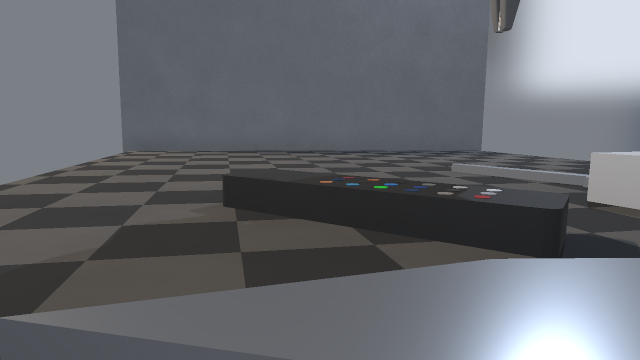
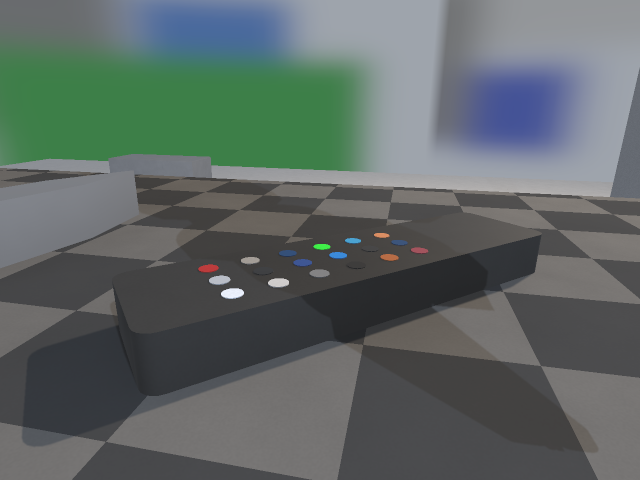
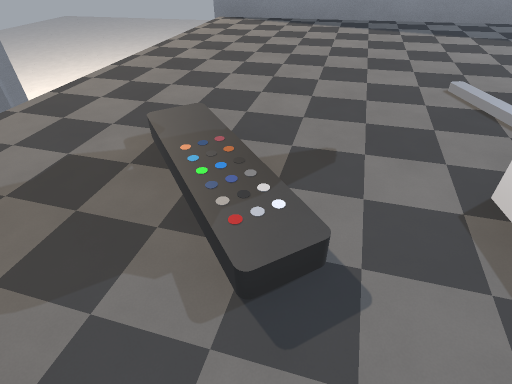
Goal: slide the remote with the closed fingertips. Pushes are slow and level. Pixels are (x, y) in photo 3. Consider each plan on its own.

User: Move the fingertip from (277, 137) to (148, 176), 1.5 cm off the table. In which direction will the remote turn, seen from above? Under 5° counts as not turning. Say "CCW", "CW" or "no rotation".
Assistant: CCW

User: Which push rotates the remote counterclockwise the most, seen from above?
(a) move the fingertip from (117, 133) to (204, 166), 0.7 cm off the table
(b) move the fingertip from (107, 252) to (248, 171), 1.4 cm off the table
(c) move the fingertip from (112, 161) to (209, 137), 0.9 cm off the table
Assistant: (b)

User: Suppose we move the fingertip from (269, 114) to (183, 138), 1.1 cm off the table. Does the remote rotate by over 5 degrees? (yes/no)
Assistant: yes
